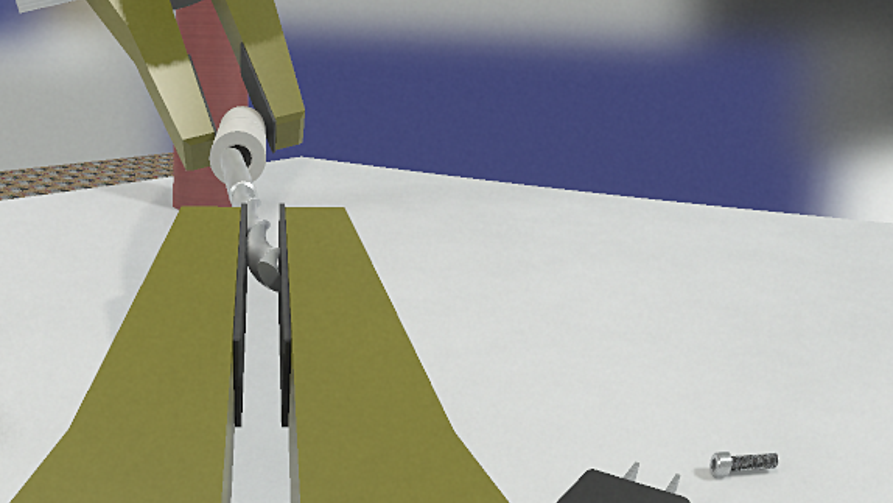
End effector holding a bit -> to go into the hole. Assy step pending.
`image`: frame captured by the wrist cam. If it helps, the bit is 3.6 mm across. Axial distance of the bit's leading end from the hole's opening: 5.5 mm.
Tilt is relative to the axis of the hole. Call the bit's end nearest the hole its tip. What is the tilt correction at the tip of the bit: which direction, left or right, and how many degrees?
Right, 6°

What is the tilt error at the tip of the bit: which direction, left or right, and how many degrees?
Left, 6°

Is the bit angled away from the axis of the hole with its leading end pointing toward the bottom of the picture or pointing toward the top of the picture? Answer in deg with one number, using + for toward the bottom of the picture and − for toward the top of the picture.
0

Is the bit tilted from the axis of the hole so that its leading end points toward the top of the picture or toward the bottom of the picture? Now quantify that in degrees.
0 deg

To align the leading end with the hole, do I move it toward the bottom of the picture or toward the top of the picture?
Down

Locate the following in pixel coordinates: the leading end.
(230, 158)

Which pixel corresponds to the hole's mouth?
(237, 158)

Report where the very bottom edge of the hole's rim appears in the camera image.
(237, 172)

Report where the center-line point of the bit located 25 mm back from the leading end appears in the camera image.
(244, 199)

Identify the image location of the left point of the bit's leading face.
(219, 158)

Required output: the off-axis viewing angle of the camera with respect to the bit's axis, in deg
13

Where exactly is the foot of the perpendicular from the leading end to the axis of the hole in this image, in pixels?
(236, 166)

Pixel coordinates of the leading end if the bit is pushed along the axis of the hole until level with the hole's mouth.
(232, 151)
